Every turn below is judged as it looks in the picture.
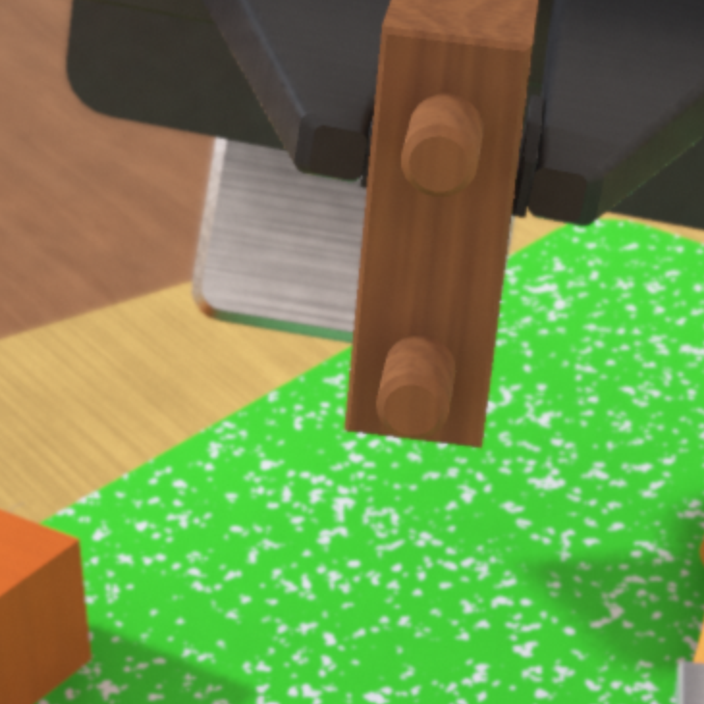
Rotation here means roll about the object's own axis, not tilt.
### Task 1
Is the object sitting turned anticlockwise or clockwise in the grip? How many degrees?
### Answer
4 degrees anticlockwise
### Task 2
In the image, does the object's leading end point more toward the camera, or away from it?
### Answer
Toward
